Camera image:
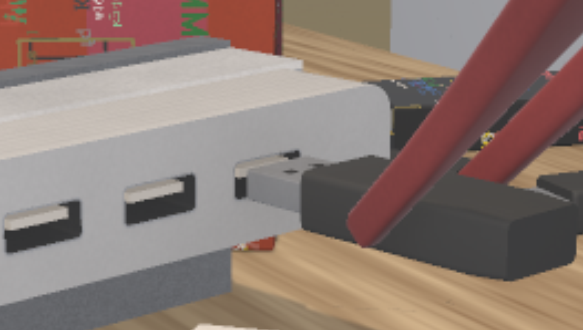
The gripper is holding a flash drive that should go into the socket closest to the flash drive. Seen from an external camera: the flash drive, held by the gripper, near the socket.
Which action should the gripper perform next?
It's lined up and straight, so slide it straight in.
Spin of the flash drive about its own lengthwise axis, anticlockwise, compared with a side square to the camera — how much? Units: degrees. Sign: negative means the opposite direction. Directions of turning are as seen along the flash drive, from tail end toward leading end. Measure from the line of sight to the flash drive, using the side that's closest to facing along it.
20
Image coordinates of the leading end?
(276,177)
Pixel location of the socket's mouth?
(267,174)
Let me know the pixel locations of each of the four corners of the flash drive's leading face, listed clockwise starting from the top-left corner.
(245,169), (306,155), (306,185), (245,199)
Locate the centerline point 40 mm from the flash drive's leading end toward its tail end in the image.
(490,229)
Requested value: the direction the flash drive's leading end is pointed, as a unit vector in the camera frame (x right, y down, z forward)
[-0.60, -0.24, 0.77]
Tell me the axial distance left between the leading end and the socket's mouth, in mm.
2 mm
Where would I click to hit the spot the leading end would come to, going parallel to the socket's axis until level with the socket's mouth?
(268,175)
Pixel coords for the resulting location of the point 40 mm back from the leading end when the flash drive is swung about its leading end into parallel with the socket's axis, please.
(490,229)
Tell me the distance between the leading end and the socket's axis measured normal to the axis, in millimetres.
0 mm
